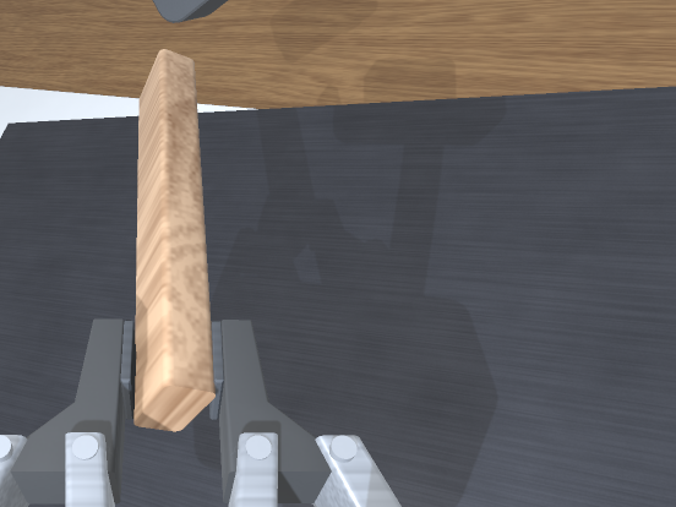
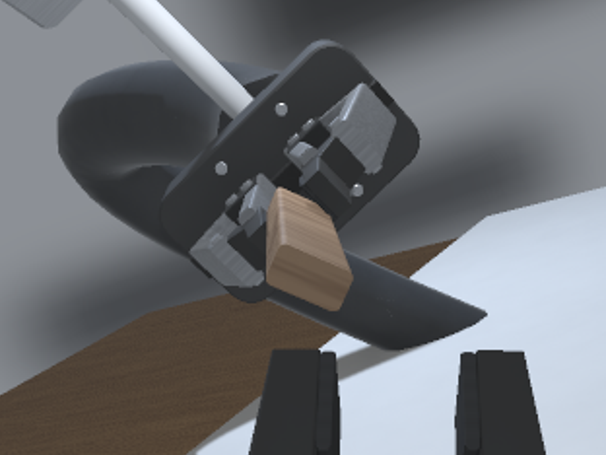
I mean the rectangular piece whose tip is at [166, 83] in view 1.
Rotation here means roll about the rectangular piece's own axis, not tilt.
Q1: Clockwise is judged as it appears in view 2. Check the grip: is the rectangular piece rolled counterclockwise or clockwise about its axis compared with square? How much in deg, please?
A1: counterclockwise, 22 degrees

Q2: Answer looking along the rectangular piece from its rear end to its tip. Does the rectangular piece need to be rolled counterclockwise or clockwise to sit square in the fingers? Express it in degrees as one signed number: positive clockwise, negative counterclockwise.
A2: -22
